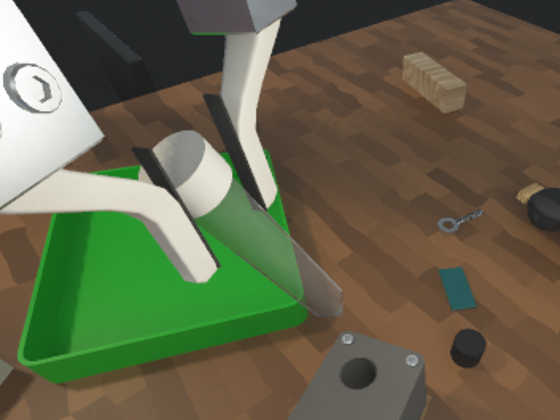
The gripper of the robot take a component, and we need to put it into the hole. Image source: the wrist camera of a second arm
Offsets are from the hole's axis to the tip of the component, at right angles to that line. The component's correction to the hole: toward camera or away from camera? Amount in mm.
Toward camera, 2.6 mm.
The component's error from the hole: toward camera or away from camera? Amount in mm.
Away from camera, 2.6 mm.
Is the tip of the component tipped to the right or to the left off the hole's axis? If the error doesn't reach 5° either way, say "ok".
Right
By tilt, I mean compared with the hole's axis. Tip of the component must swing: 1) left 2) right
1
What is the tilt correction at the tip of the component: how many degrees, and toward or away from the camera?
12° toward the camera
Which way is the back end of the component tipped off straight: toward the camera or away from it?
The back end is tipped toward the camera.
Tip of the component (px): (339, 311)
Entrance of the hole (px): (358, 372)
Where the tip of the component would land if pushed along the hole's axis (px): (356, 367)
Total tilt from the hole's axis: 20°
